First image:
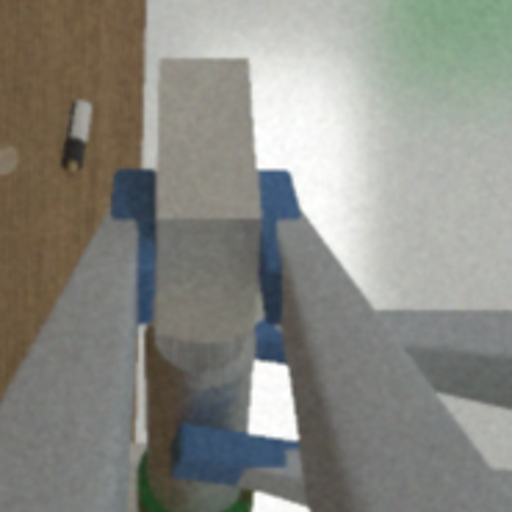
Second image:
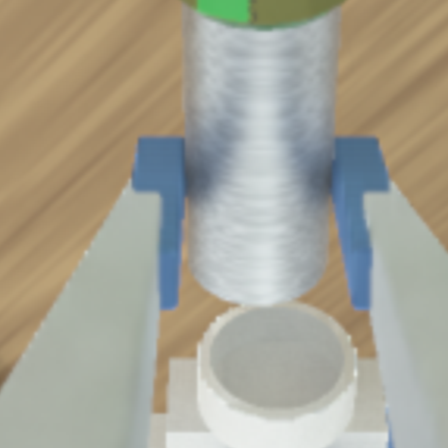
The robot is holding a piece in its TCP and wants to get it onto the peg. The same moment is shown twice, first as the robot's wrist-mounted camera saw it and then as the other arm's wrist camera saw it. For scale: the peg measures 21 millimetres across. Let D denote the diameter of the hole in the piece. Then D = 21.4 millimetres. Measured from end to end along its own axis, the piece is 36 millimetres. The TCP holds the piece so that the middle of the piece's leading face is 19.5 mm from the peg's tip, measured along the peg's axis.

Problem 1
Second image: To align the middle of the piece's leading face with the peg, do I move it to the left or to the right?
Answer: left
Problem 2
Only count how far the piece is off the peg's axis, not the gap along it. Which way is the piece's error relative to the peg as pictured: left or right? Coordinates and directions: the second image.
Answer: Right
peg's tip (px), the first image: [200, 332]
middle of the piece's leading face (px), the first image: [202, 281]
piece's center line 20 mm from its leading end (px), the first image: [204, 202]
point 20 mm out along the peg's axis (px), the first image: [201, 263]
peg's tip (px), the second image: [257, 264]
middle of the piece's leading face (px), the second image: [276, 355]
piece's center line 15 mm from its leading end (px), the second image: [275, 419]
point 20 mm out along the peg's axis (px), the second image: [255, 358]
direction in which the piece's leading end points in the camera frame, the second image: [0.00, -0.85, -0.53]
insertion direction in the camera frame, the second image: [0.00, -0.85, -0.53]
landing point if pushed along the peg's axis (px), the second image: [279, 264]
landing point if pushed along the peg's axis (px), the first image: [200, 348]
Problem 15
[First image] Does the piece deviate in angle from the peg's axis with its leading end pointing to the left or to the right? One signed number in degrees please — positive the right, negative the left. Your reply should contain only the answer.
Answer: 0
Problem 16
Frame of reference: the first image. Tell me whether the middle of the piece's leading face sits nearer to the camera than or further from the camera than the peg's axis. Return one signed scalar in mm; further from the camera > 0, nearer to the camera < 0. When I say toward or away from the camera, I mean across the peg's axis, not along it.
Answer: -3.4
